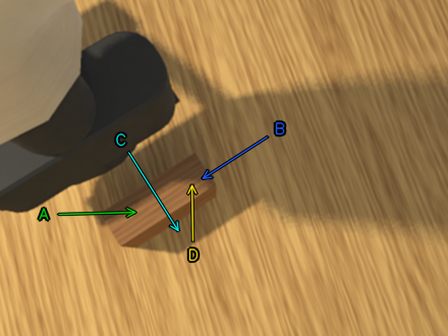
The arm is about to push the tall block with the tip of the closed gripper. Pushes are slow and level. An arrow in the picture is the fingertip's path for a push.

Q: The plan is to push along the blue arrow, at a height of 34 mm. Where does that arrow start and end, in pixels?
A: From (267, 136) to (203, 178)

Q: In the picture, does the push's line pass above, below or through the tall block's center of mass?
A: Through it

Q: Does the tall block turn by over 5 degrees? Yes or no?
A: No
